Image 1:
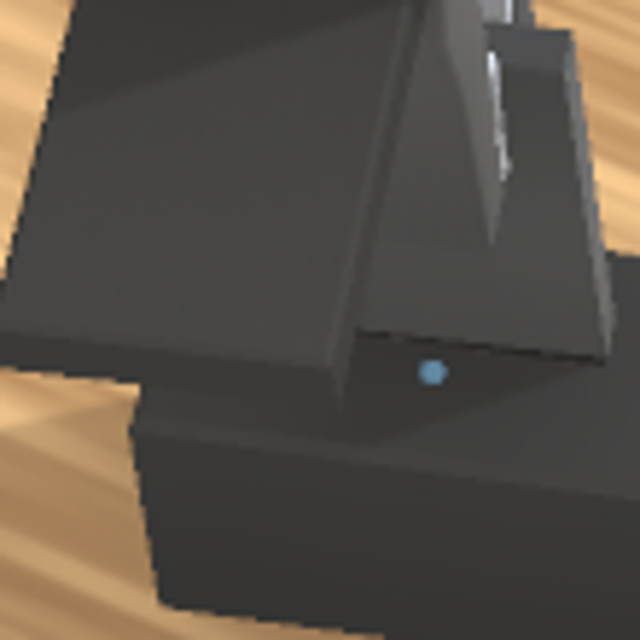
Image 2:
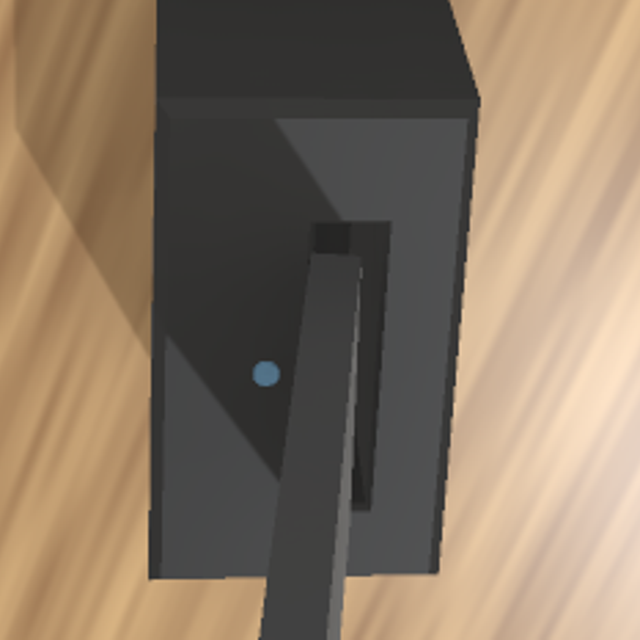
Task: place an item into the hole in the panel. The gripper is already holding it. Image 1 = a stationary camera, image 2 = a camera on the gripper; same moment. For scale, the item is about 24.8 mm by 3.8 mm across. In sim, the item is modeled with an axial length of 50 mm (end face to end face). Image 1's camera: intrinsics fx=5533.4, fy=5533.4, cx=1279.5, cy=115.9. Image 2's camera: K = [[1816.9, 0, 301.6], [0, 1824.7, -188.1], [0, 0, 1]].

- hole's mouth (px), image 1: (447, 315)
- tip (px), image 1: (461, 321)
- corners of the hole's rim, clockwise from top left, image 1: (297, 267), (611, 310), (599, 362), (283, 319)
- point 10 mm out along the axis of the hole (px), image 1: (441, 246)
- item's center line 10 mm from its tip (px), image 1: (451, 268)
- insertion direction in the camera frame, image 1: [-0.07, 0.59, 0.81]
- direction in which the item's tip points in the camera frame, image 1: [-0.04, 0.46, 0.89]
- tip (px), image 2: (331, 390)
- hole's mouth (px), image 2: (341, 371)
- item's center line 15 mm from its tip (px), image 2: (316, 529)
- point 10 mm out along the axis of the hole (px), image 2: (354, 460)
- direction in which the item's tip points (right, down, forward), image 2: [0.08, -0.34, 0.94]
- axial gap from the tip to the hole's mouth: 0.5 mm
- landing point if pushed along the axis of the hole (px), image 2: (330, 386)
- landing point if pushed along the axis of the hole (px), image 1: (462, 325)
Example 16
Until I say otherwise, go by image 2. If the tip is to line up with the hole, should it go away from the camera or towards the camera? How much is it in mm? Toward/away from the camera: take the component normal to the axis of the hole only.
1.2 mm towards
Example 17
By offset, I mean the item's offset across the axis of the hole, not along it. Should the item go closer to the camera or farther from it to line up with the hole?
Closer
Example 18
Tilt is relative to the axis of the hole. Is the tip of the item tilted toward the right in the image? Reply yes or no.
yes
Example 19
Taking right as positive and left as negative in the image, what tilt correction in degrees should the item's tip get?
-9°
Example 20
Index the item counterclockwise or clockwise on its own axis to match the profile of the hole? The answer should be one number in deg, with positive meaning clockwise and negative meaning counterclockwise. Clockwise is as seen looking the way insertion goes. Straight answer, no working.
1
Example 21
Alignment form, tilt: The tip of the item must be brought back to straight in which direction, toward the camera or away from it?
The tip must be brought back 2° toward the camera.
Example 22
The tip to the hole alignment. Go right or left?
right
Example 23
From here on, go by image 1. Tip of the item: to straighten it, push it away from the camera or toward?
Toward
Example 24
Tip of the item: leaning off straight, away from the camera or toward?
Away
